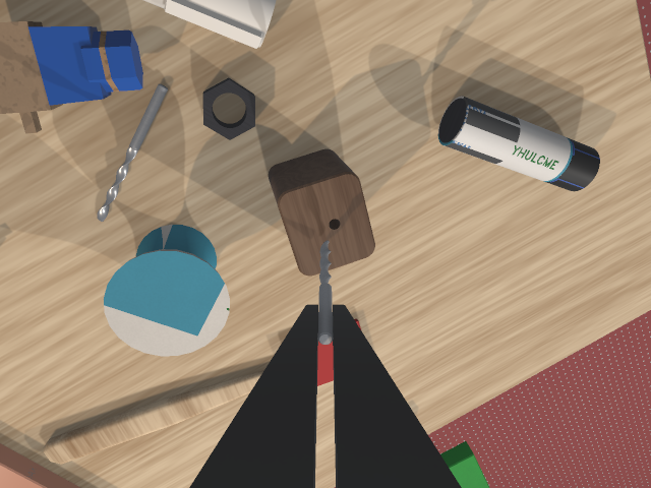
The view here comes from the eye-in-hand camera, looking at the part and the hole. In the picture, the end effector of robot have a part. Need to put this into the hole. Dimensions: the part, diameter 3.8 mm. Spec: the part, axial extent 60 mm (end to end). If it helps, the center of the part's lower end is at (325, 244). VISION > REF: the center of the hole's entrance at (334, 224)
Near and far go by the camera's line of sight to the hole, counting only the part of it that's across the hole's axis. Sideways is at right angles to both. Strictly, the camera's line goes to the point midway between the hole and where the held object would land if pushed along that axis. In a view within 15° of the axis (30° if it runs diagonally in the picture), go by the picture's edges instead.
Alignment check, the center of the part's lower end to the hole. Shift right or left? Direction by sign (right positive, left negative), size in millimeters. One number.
6.4
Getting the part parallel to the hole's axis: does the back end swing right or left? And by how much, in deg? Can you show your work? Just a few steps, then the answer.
Leading end at (325, 244)
50 mm back along its center line: (325, 318)
If it were straight, that would be at (361, 315)
The difference has a component of 32.4 px left
At about 3.66 px/mm, that's 32.4 / 3.66 = 8.9 mm
Its back end leans asin(8.9 / 50) = 10° that way, so its leading end points right
So: Right, 10 deg
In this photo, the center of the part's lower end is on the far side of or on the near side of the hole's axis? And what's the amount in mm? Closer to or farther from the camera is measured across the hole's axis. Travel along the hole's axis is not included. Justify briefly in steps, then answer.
Leading end at (325, 244), hole at (334, 224)
Gap along the axis ≈ 2.6 mm
Pushed straight in, it lands at (324, 241)
Its miss has a component of 10.1 px to the far side
Scale that way ≈ 2.46 px/mm
Offset = 10.1 / 2.46 = 4.1 mm
So: Far side, 4.1 mm
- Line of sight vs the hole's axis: 24 deg
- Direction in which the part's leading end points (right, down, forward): [0.00, -0.40, 0.92]
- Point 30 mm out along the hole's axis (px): (354, 258)
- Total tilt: 11 deg
